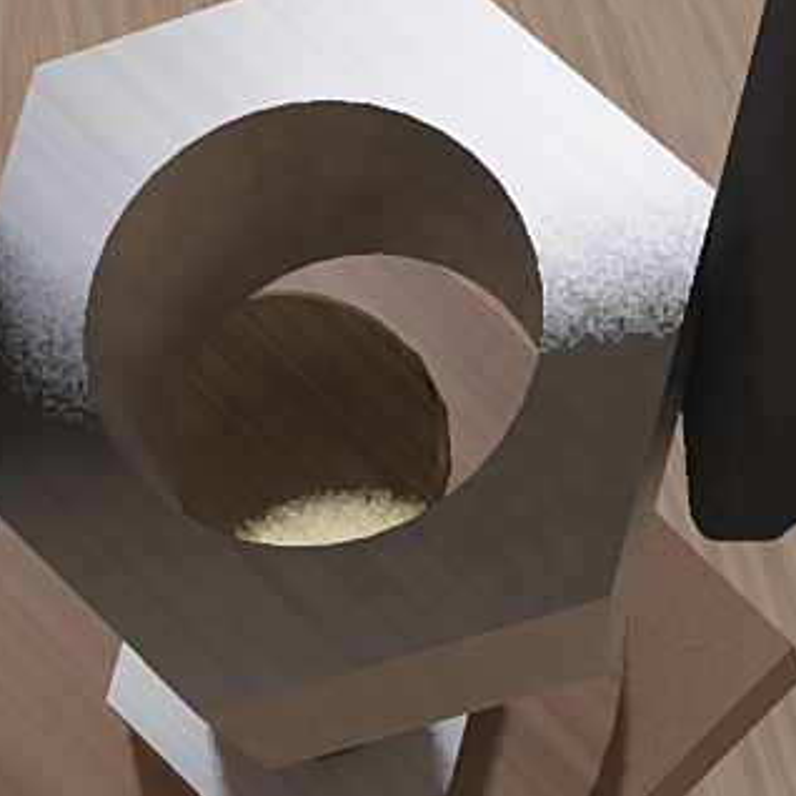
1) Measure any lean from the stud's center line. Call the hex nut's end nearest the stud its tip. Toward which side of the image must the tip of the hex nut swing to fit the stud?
Left
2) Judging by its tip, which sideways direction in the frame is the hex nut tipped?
Right
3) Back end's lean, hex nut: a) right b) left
b
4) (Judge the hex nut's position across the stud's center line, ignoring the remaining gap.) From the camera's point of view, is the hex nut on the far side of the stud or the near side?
The near side
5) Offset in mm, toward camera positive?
2.4 mm
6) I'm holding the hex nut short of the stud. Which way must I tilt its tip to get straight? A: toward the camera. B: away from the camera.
B
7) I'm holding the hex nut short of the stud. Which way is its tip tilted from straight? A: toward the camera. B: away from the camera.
A
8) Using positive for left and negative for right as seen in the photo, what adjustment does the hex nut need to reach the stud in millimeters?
+5.4 mm
